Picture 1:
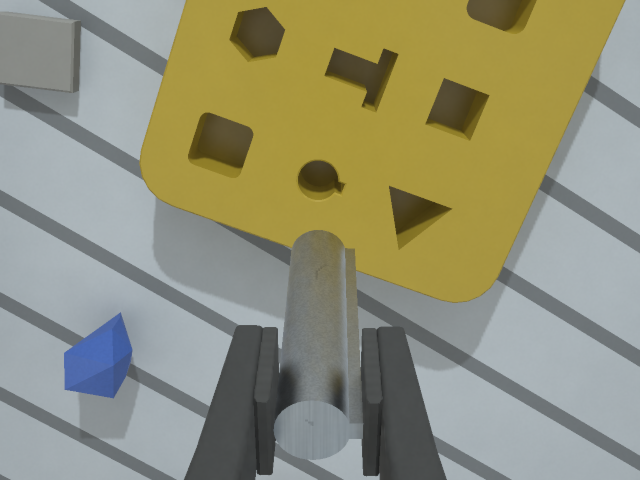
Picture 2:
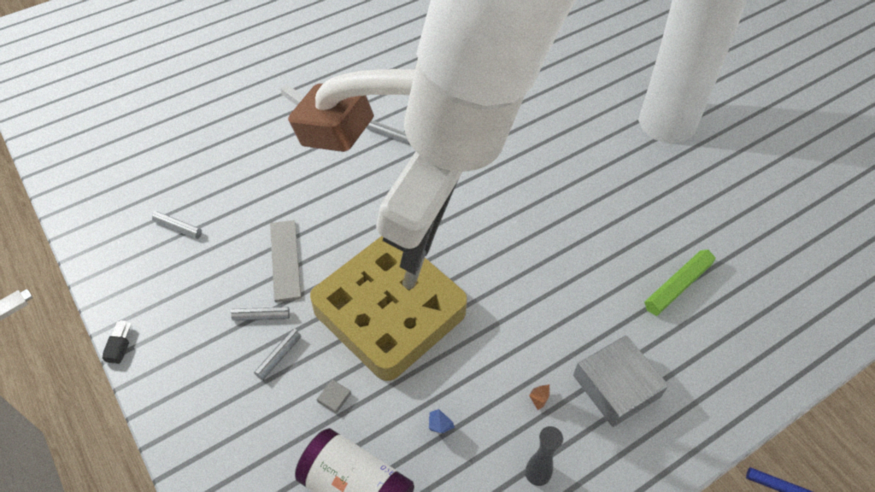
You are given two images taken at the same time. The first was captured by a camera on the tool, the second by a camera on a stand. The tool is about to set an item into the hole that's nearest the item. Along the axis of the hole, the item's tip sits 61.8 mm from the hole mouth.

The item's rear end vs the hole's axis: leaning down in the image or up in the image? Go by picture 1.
down

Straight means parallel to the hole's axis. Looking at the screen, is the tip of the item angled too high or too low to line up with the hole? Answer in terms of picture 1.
Too high

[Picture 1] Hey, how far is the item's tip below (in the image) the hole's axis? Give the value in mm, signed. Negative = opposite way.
-0.3

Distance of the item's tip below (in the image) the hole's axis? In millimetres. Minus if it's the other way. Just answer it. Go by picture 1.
-0.3

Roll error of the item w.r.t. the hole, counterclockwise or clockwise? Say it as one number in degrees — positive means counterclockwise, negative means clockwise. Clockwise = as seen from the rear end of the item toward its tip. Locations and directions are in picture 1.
+19.7

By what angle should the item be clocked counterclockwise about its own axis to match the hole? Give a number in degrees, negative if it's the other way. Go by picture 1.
-19.7
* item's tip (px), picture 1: (318, 254)
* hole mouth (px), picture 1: (318, 180)
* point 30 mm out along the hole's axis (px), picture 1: (315, 211)
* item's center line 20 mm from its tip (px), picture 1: (316, 312)
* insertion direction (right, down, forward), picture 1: [0.01, -0.30, 0.95]
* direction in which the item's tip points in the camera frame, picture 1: [0.01, -0.47, 0.88]
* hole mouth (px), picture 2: (410, 322)
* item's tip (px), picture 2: (409, 283)
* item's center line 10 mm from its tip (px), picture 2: (411, 277)
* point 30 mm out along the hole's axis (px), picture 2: (409, 305)
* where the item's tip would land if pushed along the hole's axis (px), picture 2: (410, 321)
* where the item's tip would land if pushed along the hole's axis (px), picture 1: (323, 179)

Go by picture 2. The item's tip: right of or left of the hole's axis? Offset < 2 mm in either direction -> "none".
none

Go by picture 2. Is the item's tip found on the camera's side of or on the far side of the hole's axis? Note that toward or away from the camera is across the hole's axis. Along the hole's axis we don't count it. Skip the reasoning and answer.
far side

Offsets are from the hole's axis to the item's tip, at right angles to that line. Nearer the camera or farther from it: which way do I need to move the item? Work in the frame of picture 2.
Nearer the camera.
